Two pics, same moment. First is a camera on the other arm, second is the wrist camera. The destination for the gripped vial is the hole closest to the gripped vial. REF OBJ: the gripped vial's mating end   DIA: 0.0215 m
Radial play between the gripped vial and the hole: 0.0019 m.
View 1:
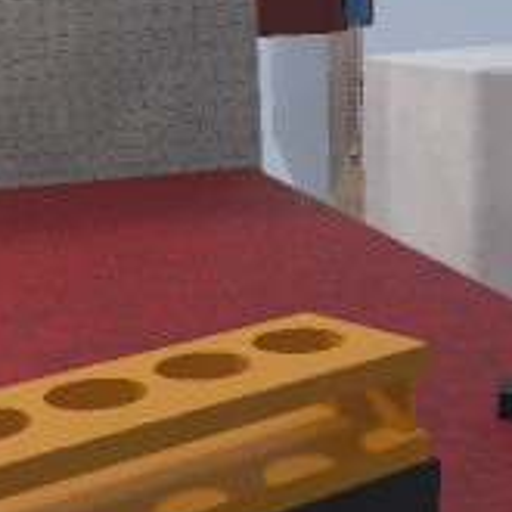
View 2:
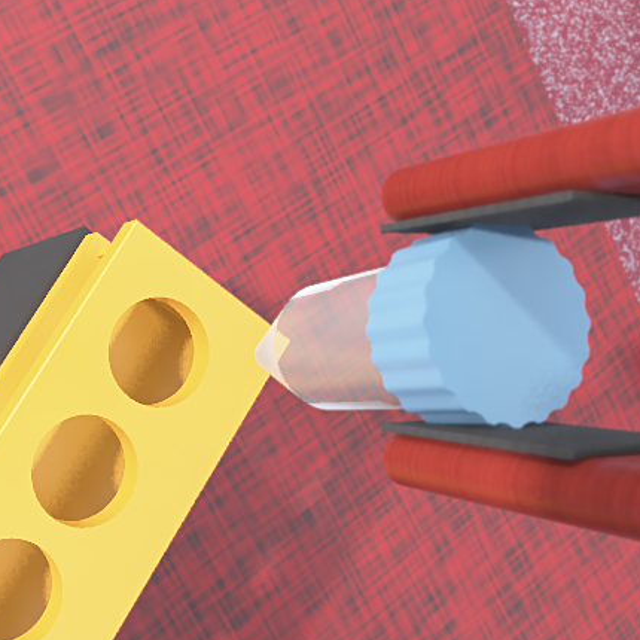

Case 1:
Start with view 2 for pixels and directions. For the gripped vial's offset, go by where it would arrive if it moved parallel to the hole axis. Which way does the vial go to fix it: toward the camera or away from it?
Toward the camera, 5.6 mm.
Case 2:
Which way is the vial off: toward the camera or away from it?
Away from the camera, 5.6 mm.
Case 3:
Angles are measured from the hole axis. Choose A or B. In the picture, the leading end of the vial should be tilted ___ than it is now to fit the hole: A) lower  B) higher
B
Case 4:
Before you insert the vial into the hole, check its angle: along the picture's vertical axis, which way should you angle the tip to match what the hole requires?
Up
